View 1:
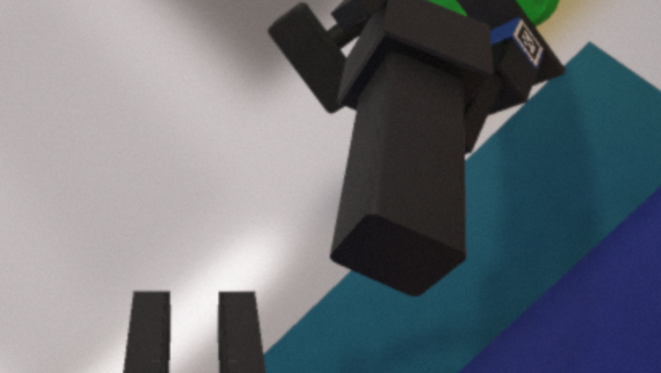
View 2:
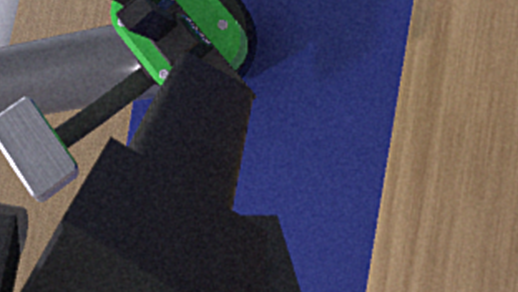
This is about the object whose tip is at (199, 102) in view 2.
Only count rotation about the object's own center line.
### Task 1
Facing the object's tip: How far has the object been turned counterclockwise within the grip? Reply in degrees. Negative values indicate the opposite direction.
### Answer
26
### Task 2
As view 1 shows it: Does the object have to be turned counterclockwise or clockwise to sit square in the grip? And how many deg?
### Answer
26 degrees clockwise
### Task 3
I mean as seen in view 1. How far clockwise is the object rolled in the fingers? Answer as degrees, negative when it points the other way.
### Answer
-26
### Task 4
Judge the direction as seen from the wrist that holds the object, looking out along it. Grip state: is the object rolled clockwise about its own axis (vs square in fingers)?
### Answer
Yes
